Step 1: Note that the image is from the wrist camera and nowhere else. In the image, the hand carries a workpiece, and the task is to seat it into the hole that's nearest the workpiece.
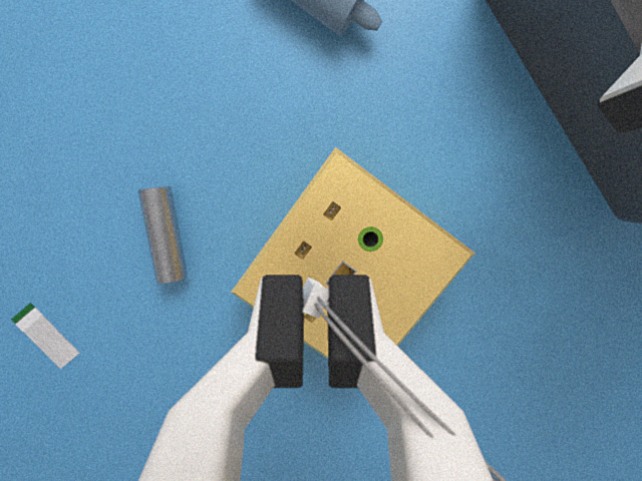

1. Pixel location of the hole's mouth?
(303, 250)
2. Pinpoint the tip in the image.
(309, 289)
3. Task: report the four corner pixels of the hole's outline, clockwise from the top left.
(303, 240), (312, 246), (302, 260), (293, 253)
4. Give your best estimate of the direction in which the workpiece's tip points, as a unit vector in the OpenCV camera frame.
[-0.10, -0.01, 0.99]
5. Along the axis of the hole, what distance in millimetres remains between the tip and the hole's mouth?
Can't tell exactly when looking along the axis: about 38 to 56 mm. A look from the side would settle it.
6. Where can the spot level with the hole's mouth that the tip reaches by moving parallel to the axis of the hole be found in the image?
(311, 260)
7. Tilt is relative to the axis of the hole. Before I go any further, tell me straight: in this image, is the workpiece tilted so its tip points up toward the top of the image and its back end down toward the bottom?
No
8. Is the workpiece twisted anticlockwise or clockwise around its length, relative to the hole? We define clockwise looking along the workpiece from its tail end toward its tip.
anticlockwise
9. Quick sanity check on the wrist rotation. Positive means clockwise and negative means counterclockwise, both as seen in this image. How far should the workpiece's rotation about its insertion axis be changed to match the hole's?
12°
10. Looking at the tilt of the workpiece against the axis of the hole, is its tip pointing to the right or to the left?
left
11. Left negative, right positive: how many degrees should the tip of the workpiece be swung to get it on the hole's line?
6°
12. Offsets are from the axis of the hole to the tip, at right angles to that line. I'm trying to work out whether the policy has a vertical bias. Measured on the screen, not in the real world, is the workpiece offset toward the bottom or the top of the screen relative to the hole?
Bottom
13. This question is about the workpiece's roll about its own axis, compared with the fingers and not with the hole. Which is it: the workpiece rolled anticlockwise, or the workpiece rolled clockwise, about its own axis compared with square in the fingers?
clockwise
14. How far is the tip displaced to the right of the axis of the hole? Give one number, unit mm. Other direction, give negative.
3.9
